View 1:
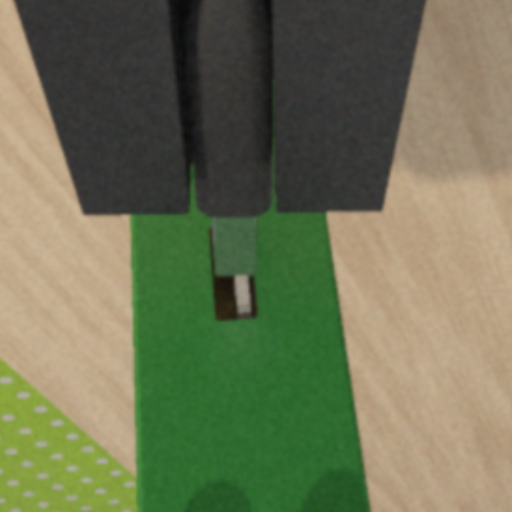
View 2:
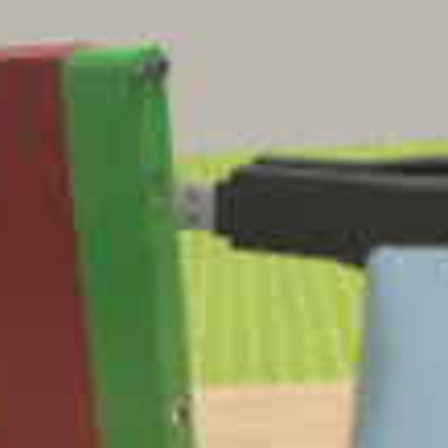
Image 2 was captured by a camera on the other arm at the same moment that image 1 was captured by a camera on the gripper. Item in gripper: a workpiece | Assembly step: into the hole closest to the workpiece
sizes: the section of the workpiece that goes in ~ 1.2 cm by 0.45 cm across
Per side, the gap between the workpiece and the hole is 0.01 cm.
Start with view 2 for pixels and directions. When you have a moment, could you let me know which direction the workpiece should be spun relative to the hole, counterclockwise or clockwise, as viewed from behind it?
Counterclockwise
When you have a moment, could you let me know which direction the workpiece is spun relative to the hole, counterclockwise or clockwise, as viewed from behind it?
Clockwise
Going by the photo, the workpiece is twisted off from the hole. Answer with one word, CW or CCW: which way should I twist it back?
CCW
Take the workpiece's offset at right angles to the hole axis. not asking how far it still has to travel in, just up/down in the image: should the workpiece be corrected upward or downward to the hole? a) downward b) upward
b
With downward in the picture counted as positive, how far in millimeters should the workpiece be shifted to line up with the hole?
-2.7 mm
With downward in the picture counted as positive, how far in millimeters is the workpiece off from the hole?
+2.7 mm
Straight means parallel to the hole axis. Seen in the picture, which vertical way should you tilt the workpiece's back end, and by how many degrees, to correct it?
Up, 2°
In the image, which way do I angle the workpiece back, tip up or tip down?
Tip down
